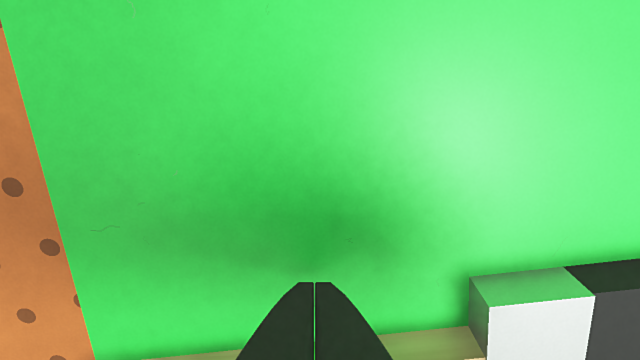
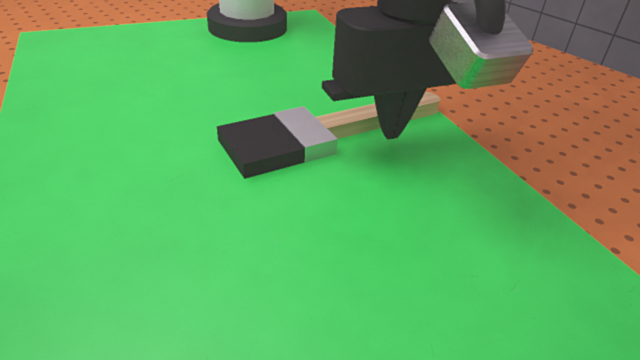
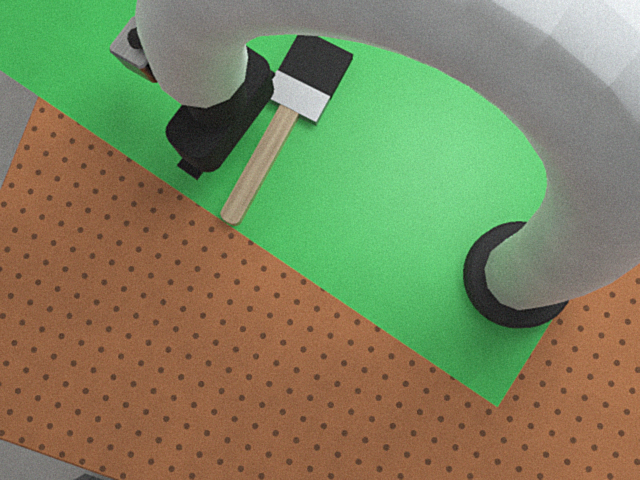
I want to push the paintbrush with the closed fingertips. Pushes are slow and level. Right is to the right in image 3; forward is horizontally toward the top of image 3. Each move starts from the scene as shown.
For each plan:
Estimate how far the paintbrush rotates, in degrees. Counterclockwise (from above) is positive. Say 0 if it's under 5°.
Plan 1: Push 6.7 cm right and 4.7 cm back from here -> 35
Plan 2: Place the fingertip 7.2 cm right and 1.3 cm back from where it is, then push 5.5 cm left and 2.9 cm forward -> -27
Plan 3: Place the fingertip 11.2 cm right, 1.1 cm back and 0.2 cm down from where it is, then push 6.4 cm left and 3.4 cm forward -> 0
